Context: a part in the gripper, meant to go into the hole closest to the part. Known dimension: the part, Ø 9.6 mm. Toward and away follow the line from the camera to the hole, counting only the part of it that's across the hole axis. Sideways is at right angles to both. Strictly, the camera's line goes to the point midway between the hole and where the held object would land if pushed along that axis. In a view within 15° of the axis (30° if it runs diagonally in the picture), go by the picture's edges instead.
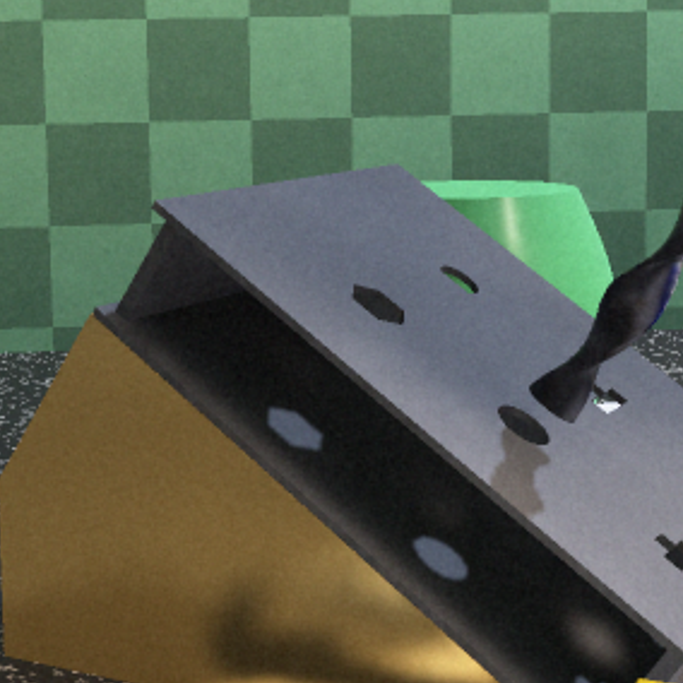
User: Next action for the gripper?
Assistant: Swing the part's tail end 3° to the left and 7° away from the viewer, pivoting on its leading end. Move the part 1.8 mm to the left and 2.1 mm away from the viewer. Then push it straight in.
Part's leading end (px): x=551, y=404
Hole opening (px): x=523, y=425
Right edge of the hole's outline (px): x=548, y=442
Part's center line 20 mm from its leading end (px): x=617, y=321
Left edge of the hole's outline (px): x=499, y=407
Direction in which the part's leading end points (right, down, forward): [-0.47, 0.73, 0.49]

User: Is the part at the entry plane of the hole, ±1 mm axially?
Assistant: No
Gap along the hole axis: 6.9 mm
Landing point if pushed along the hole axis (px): x=529, y=435
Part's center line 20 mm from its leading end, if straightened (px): x=615, y=313
